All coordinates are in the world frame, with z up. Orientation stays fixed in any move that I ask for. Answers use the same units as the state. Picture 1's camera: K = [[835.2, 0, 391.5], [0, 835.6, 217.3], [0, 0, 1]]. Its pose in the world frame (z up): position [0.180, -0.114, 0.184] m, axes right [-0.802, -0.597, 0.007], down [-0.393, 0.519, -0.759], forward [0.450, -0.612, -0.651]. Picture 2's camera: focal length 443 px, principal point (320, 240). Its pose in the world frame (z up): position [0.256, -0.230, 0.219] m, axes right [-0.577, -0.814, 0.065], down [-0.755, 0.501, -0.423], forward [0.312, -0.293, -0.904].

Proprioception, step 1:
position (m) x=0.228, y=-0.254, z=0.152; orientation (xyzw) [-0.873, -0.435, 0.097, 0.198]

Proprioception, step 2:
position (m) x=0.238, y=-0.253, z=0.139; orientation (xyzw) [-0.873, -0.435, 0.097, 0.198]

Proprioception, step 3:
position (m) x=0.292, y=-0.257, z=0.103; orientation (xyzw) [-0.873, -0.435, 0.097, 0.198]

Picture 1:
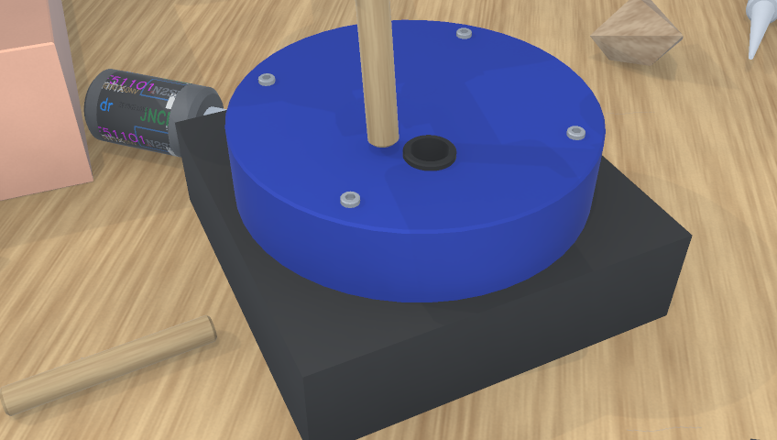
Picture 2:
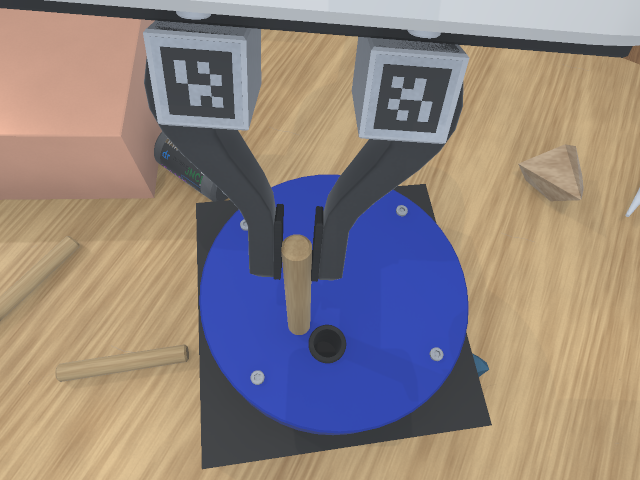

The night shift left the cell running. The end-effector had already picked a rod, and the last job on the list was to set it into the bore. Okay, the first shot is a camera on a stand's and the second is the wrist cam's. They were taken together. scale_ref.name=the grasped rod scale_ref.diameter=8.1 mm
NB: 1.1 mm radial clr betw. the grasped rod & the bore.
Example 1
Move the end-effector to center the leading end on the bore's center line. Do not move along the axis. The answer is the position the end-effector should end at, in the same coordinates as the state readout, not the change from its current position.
x=0.281, y=-0.262, z=0.103
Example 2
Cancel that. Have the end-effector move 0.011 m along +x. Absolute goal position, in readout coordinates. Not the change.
x=0.303, y=-0.257, z=0.103
